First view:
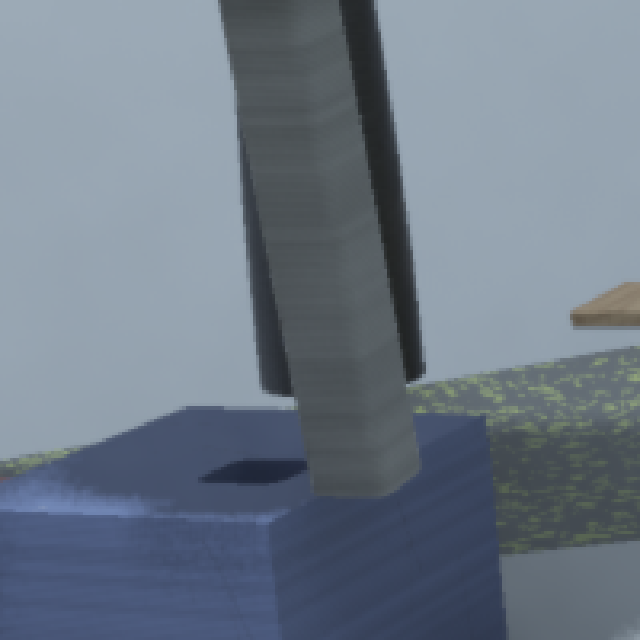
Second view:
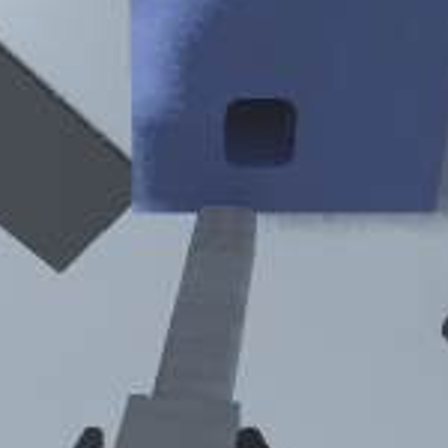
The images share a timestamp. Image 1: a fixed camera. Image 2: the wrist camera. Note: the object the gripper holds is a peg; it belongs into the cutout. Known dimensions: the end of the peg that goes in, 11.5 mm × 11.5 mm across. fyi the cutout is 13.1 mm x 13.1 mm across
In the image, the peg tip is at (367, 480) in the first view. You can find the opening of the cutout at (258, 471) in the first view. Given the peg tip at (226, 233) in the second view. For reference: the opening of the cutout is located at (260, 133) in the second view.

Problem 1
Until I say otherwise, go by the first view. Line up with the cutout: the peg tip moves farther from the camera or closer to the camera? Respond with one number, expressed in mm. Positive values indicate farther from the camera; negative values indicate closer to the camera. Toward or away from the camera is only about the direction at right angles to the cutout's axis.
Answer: 15.3

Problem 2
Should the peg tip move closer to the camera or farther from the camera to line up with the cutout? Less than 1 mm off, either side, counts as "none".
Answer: Farther

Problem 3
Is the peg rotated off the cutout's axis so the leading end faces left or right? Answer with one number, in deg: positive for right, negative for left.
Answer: 4

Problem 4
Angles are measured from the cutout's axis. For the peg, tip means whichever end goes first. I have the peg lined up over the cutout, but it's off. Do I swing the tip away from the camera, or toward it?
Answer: Toward the camera.

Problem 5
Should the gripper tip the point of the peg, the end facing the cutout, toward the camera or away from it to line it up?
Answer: Toward the camera

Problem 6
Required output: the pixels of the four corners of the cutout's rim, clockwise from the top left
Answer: (188, 482), (243, 457), (326, 460), (274, 485)

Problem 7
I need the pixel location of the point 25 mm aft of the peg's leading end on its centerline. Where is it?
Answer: (333, 295)

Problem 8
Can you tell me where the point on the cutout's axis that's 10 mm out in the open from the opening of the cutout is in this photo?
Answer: (249, 397)

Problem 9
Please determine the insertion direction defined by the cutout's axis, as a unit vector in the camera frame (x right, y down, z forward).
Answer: [0.06, 0.96, 0.27]

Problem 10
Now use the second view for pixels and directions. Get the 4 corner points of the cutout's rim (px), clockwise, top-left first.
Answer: (225, 98), (298, 98), (293, 167), (223, 166)

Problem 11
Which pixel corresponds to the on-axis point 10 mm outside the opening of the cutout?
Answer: (263, 156)

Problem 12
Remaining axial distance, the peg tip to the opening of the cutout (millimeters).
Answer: 0.9 mm

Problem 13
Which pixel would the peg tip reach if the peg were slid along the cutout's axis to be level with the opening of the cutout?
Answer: (226, 231)

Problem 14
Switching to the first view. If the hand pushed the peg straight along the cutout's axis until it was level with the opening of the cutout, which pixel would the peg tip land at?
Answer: (368, 487)
